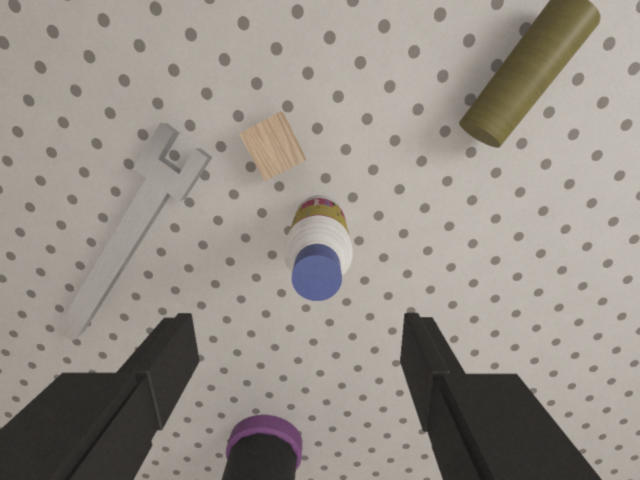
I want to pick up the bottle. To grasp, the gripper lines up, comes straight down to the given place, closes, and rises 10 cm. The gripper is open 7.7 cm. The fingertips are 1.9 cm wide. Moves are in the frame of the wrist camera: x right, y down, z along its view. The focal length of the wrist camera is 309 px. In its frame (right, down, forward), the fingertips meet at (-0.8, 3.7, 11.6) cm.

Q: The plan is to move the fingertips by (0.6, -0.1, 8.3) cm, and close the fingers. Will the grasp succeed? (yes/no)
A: no

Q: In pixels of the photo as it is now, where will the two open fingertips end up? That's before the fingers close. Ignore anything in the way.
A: (257, 295) and (377, 295)

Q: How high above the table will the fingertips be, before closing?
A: 10.2 cm
